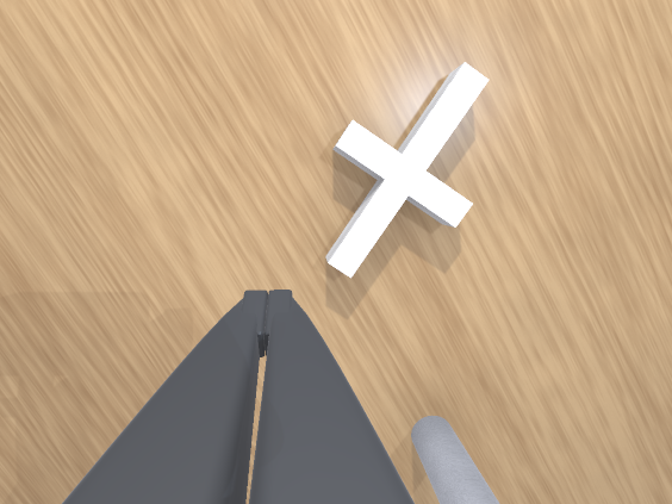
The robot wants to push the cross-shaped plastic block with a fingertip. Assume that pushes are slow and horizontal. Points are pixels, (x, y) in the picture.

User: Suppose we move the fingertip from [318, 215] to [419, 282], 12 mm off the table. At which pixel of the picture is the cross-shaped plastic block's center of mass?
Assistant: [400, 175]

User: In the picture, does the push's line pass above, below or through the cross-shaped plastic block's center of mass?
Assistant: Below it

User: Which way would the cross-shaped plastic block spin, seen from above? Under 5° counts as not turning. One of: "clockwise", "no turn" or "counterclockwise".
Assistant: counterclockwise
